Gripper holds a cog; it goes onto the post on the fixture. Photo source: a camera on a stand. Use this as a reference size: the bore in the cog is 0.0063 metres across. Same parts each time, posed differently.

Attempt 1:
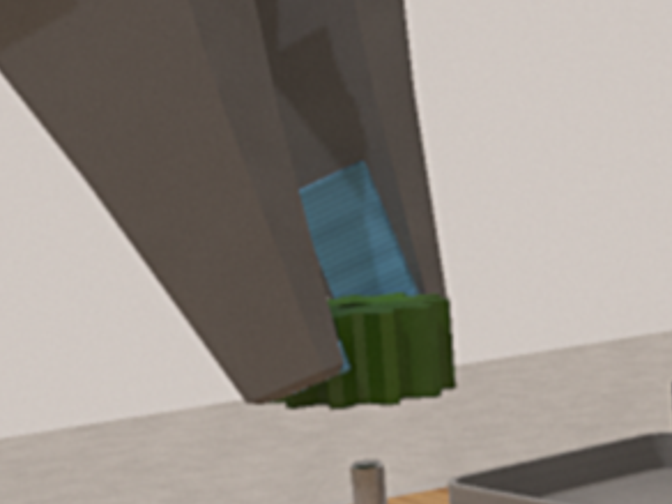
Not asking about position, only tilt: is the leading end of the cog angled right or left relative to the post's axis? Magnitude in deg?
left, 0.5°
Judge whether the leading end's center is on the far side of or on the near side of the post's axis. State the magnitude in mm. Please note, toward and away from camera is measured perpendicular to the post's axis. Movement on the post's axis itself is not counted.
near side, 0.1 mm
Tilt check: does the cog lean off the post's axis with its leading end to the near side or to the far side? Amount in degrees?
near side, 0.2°
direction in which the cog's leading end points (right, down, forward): [0.08, 0.99, 0.08]

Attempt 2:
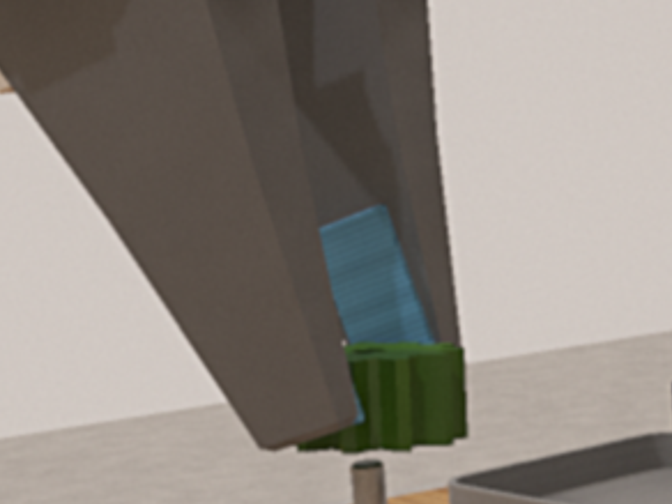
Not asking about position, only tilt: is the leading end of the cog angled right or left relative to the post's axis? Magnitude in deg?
left, 2.6°
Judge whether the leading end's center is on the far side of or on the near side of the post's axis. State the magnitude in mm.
0.0 mm
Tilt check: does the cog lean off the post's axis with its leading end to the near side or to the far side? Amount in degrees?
near side, 1.9°
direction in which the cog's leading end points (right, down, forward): [0.04, 1.00, 0.05]

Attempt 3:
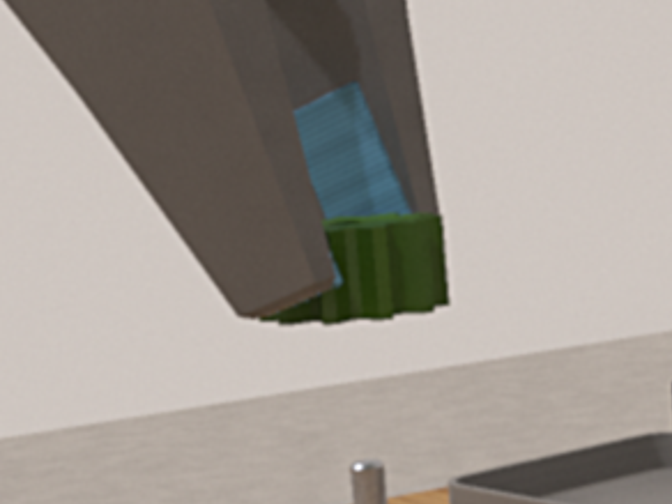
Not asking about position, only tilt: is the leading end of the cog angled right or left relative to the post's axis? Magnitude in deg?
0.0°
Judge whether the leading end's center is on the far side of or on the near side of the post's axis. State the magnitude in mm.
0.0 mm
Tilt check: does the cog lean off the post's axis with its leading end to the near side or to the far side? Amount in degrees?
0.0°
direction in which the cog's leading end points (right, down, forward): [0.09, 0.99, 0.09]

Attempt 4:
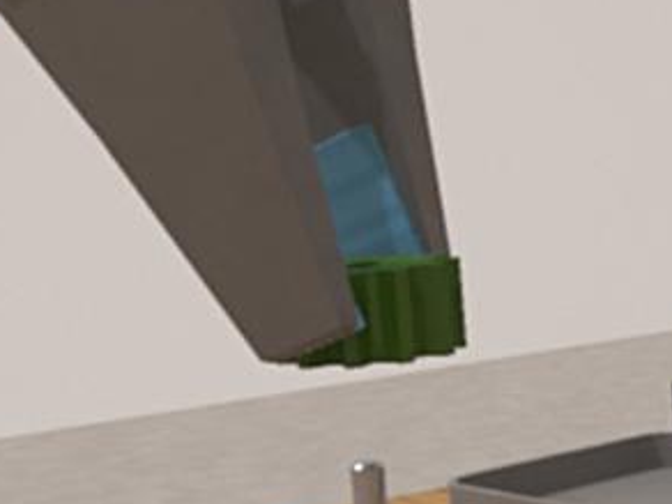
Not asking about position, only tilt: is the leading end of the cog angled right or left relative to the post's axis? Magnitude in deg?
0.0°
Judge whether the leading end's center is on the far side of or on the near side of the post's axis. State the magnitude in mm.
near side, 1.2 mm
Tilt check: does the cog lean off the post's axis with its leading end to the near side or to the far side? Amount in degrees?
0.0°
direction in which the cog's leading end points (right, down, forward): [0.09, 0.99, 0.09]

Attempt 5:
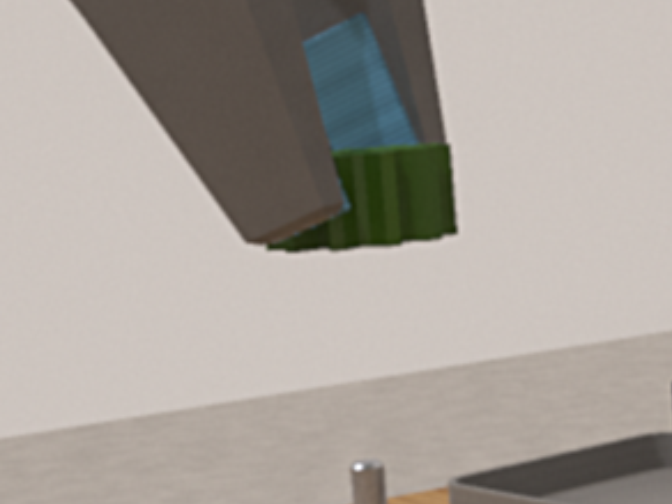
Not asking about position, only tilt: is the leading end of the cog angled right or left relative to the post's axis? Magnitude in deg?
0.0°
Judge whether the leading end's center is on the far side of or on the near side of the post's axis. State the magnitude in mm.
near side, 0.5 mm
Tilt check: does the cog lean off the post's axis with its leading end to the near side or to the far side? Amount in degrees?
0.0°
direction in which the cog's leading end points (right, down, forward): [0.09, 0.99, 0.09]

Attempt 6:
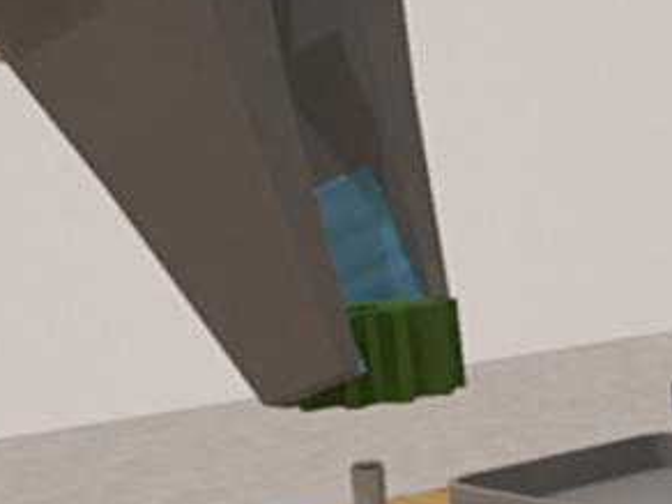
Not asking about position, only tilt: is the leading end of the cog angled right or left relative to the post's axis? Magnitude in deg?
right, 1.4°
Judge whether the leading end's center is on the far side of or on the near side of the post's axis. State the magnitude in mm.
far side, 3.1 mm
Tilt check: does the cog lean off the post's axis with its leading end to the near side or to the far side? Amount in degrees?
near side, 1.8°
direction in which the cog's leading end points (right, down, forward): [0.11, 0.99, 0.05]

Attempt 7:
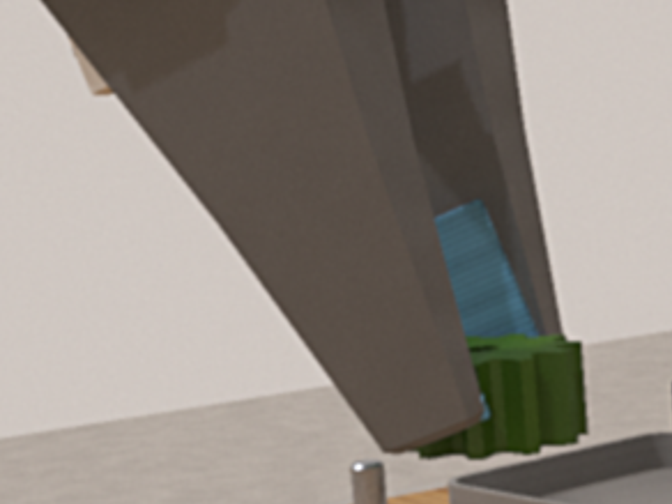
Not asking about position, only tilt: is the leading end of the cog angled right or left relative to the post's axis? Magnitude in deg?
left, 0.1°
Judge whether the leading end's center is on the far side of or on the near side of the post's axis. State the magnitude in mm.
near side, 10.9 mm
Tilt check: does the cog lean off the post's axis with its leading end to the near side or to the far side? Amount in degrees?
far side, 0.5°
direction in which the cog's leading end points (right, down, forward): [0.09, 0.99, 0.09]

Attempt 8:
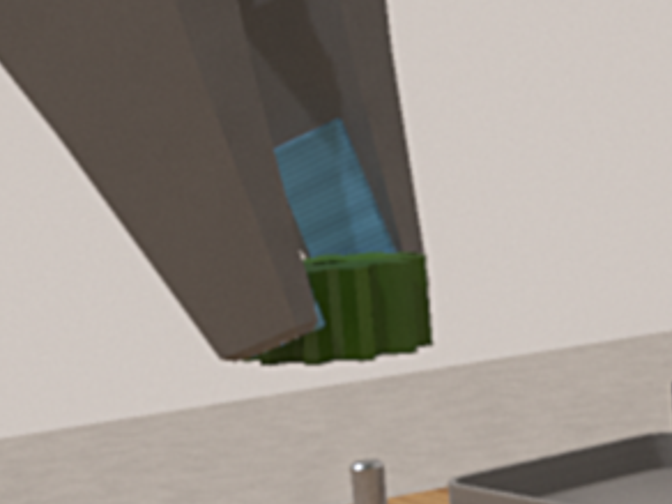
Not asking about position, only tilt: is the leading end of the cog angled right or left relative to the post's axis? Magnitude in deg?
left, 0.2°
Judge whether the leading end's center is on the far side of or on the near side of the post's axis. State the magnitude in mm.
near side, 2.1 mm
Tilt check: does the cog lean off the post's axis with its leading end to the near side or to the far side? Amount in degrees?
near side, 0.3°
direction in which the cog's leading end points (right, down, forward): [0.08, 0.99, 0.08]
